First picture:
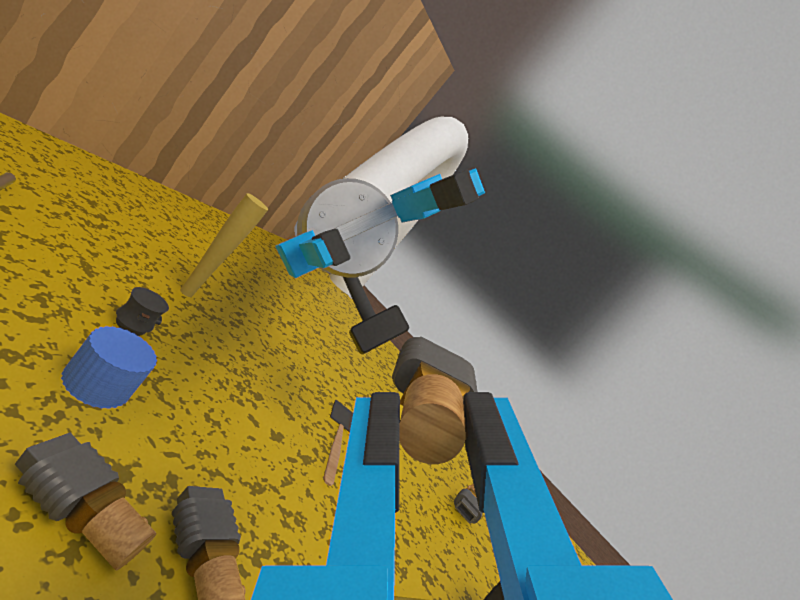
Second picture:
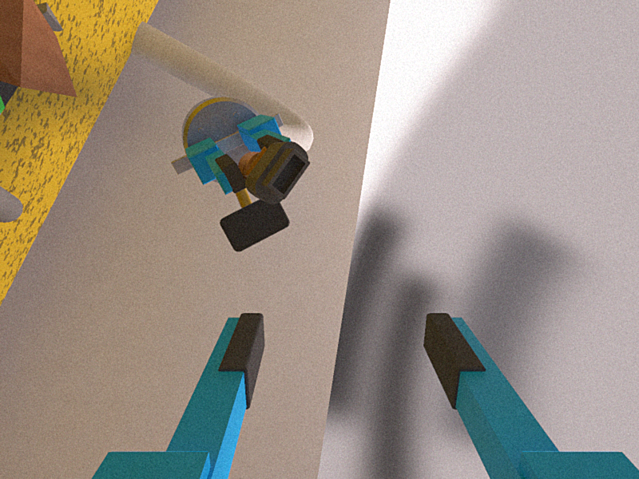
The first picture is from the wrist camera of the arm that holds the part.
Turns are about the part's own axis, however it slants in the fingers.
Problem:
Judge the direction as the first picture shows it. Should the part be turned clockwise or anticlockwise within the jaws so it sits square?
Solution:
Anticlockwise
